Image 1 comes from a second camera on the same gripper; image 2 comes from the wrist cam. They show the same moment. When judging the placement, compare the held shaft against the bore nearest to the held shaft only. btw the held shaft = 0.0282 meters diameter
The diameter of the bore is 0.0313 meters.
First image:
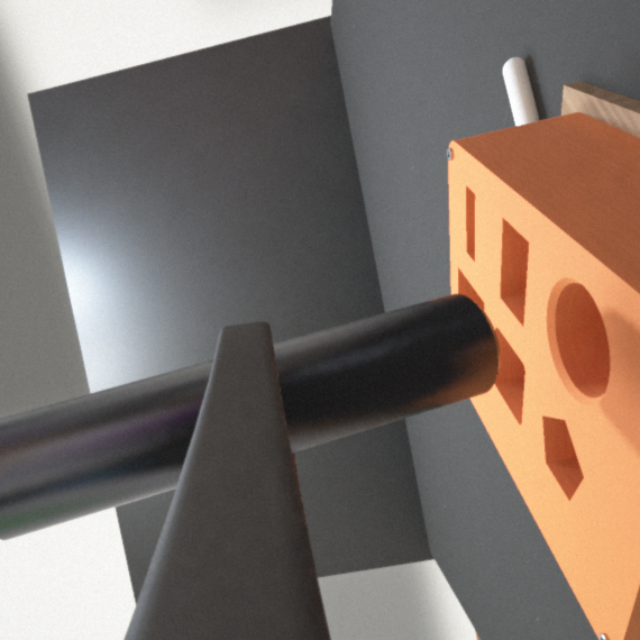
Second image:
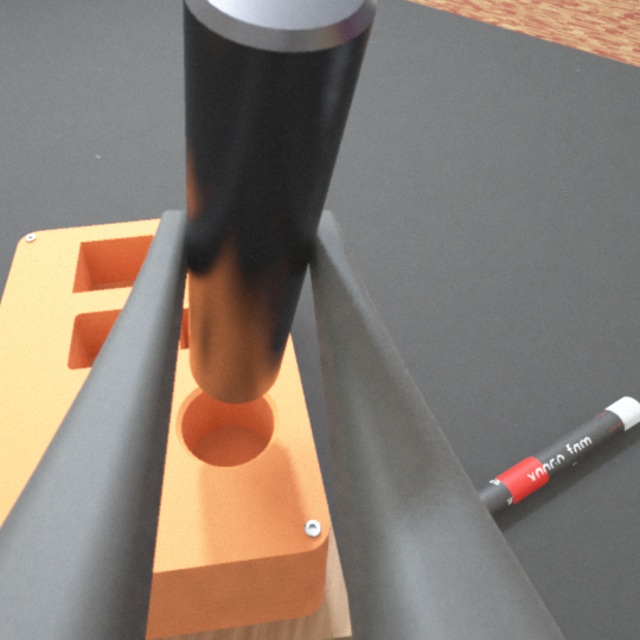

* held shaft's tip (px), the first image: [472, 342]
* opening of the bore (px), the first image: [575, 341]
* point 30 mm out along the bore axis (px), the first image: [461, 363]
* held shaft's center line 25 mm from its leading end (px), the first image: [388, 367]
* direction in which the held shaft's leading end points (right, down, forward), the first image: [0.95, -0.27, 0.15]
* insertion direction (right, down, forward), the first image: [0.98, -0.19, -0.10]
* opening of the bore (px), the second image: [227, 420]
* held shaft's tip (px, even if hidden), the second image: [234, 361]
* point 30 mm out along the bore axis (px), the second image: [221, 362]
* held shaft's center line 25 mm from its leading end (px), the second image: [239, 323]
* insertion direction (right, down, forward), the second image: [0.04, 0.79, 0.61]
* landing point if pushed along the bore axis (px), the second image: [239, 411]
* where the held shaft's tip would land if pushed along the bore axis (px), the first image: [571, 323]
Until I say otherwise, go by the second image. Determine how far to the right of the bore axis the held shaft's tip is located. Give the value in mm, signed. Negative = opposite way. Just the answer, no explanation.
4.2
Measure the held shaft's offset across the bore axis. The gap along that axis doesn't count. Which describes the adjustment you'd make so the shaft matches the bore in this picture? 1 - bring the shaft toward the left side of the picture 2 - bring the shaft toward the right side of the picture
1
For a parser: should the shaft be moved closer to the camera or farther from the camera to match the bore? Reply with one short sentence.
It should be moved closer to the camera.
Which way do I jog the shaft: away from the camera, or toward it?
toward
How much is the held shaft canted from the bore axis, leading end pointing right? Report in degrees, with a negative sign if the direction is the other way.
-5
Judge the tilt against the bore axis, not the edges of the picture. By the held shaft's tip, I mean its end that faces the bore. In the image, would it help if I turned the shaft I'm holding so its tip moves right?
Yes
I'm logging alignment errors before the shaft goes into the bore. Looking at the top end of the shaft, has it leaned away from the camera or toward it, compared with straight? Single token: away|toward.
toward
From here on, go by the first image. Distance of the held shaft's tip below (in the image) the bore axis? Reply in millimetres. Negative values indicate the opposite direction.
-5.0
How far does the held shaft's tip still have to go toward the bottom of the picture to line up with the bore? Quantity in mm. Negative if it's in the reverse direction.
5.0
